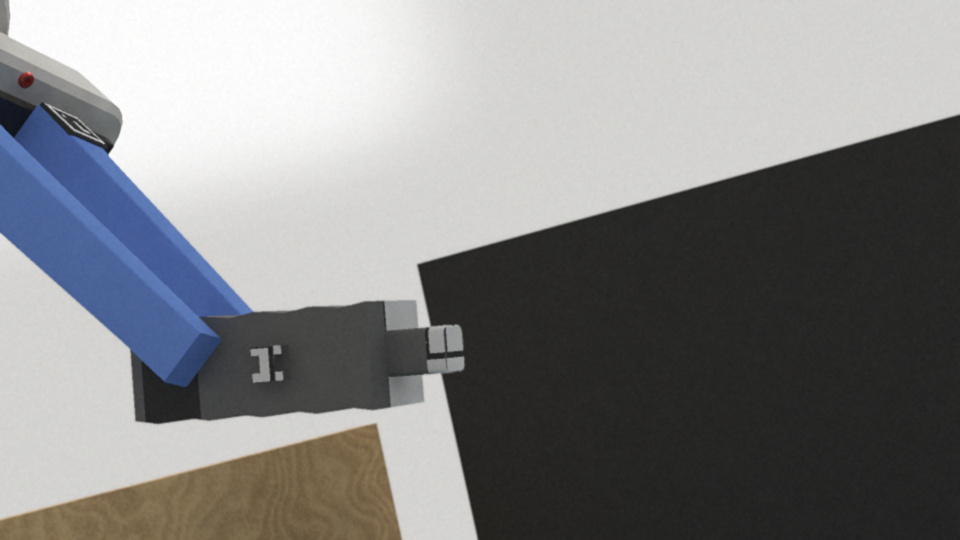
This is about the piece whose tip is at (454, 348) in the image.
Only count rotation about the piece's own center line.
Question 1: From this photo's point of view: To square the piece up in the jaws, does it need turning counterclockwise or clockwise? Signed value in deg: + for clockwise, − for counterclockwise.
11
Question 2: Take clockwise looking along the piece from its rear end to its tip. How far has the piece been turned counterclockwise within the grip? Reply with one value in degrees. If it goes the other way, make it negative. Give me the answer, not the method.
-11
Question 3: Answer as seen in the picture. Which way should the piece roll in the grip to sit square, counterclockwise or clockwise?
Clockwise
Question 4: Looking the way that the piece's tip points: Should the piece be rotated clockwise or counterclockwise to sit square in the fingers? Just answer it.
Counterclockwise
